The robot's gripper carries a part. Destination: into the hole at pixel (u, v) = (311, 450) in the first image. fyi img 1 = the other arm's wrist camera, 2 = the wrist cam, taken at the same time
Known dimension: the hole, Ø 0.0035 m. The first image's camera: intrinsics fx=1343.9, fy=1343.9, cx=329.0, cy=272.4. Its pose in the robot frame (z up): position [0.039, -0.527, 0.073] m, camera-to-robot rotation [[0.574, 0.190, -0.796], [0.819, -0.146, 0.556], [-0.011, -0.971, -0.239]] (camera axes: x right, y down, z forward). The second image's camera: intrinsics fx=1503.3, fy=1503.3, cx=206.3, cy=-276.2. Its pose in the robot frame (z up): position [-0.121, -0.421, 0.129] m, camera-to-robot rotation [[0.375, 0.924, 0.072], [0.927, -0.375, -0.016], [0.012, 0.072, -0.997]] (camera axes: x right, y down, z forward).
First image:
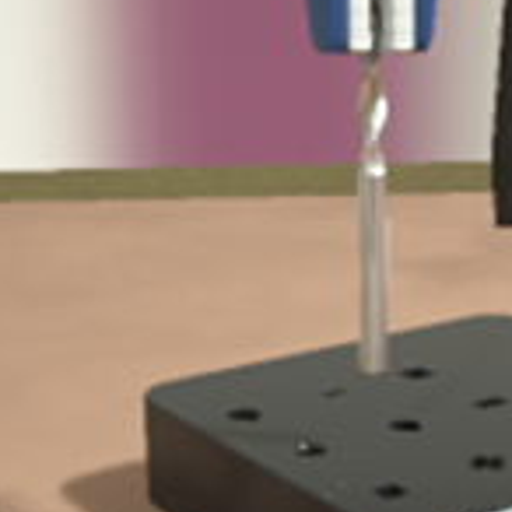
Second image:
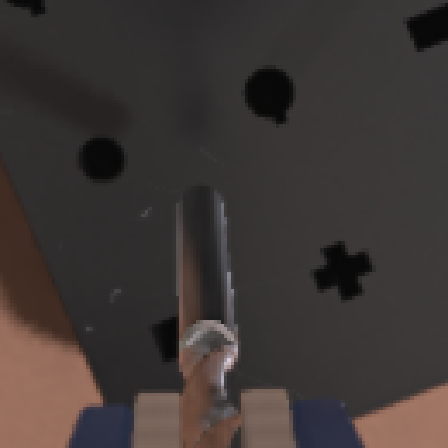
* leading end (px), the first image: (373, 372)
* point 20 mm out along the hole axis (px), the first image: (309, 286)
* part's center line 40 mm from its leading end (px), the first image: (370, 28)
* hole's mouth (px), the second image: (100, 160)
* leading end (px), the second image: (200, 206)
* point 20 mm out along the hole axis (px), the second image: (82, 273)
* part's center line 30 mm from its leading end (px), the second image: (210, 401)
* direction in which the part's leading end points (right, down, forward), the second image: [-0.02, -0.02, 1.00]
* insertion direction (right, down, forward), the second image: [-0.01, -0.07, 1.00]
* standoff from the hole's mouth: 9.0 mm
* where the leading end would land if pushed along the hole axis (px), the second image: (199, 160)
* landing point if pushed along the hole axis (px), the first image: (374, 444)
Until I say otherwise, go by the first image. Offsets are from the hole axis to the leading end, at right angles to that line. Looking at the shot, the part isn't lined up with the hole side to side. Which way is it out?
Right
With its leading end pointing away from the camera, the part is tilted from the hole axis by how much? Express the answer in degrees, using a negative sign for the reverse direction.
-3
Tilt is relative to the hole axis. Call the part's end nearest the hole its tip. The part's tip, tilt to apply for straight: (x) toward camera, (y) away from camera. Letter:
y
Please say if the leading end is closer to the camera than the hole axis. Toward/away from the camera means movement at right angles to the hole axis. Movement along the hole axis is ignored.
no
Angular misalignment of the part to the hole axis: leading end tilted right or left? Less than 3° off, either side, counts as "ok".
ok
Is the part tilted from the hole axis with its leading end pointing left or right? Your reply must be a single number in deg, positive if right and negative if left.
0
